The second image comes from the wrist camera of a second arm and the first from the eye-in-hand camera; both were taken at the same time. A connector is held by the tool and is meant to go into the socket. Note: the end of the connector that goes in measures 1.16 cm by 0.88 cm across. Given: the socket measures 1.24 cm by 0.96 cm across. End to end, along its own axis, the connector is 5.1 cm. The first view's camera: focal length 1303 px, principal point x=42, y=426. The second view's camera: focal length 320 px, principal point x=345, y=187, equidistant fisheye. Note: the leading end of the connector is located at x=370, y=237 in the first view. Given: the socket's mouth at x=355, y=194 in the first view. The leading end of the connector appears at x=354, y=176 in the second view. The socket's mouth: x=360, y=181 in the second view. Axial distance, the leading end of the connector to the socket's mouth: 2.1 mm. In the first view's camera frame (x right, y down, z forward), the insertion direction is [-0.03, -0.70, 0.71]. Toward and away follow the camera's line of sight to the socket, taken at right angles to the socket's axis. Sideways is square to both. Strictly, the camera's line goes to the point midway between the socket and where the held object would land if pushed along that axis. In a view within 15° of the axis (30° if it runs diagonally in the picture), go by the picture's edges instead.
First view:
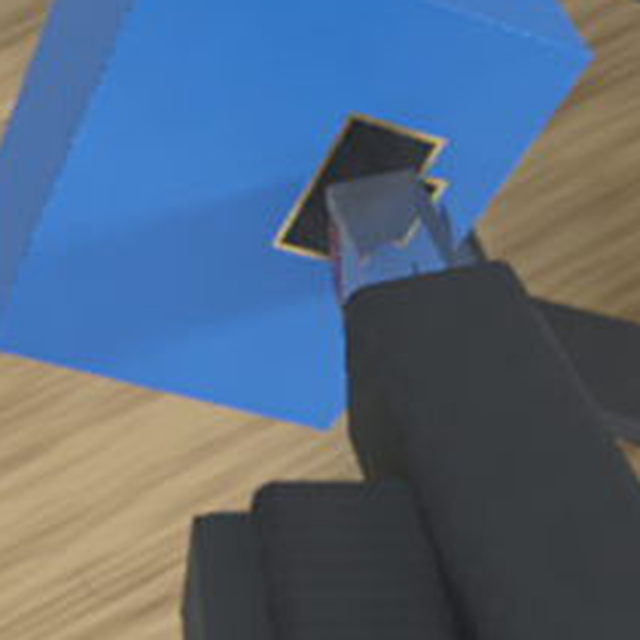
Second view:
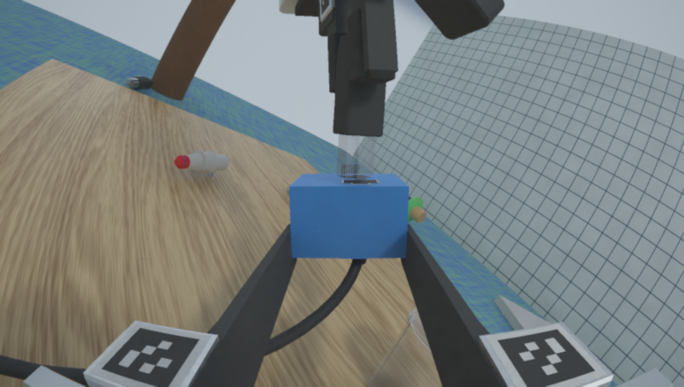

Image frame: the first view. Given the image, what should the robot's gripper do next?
Swing the connector's tail end 4° left, pivoting on its tip. Roll it 30° clockwise, as seen from its tail end. Move the connector 3.0 mm closer to the camera. Then slide it straight in.
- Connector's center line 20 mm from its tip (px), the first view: x=446, y=400
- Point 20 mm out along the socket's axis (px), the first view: x=413, y=362
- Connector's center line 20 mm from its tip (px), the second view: x=358, y=121
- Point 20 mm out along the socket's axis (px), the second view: x=360, y=127
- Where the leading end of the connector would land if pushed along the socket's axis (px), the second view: x=354, y=182
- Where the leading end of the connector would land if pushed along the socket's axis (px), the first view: x=365, y=222
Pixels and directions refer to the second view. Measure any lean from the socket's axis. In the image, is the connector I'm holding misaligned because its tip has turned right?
No
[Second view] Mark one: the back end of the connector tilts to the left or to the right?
right
